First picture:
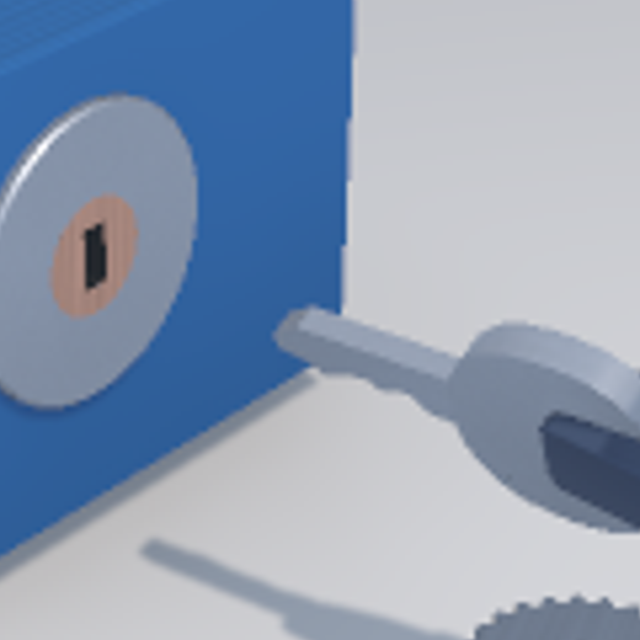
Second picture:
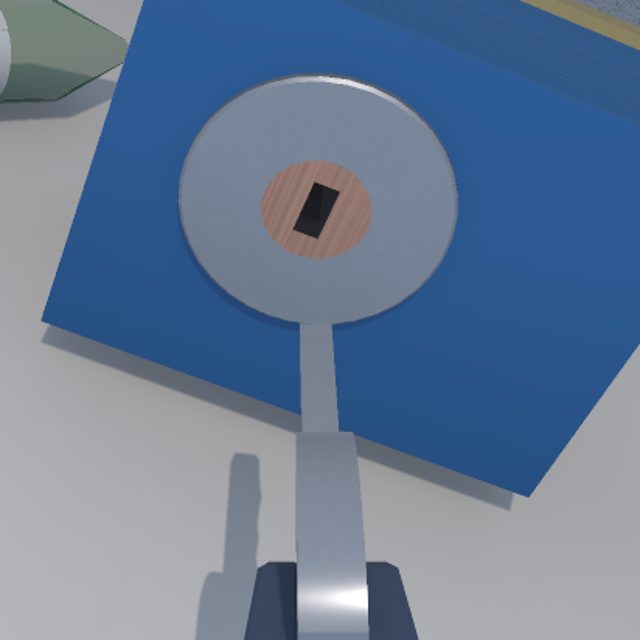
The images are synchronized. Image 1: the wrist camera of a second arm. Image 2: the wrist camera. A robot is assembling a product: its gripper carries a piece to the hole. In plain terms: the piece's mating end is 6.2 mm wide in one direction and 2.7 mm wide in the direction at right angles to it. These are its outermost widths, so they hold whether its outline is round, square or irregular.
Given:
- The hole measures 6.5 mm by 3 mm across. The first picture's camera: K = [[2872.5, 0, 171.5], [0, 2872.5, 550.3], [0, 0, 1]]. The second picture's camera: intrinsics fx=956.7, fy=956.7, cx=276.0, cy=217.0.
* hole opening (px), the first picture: [94, 256]
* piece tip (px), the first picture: [283, 329]
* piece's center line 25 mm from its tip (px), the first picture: [523, 414]
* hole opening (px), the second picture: [316, 210]
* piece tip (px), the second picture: [314, 331]
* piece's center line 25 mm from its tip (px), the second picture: [324, 555]
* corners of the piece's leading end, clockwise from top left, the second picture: [299, 323], [329, 322], [329, 339], [299, 339]
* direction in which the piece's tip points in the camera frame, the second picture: [0.01, -0.50, 0.87]
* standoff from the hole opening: 21.9 mm
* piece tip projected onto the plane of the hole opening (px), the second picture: [325, 216]
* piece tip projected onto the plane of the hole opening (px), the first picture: [103, 254]

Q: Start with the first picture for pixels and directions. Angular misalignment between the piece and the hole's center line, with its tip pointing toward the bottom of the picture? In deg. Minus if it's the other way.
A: 3

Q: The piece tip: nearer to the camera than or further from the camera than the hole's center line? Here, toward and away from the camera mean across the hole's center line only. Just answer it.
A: further

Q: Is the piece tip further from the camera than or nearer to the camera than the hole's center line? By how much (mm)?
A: further, 1.1 mm

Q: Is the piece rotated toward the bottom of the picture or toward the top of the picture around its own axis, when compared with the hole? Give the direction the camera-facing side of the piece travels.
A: down

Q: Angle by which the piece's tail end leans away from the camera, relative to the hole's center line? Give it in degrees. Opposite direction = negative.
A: 4

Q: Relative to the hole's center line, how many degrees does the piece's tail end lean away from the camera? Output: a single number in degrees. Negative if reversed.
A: 4
